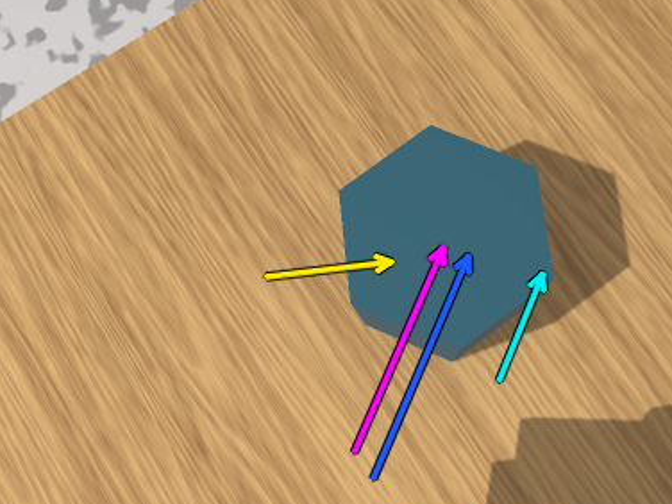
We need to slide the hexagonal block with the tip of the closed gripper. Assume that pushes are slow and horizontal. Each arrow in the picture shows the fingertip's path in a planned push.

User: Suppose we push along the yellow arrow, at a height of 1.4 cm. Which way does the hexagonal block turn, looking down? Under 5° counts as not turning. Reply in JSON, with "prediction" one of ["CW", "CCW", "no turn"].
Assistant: {"prediction": "no turn"}
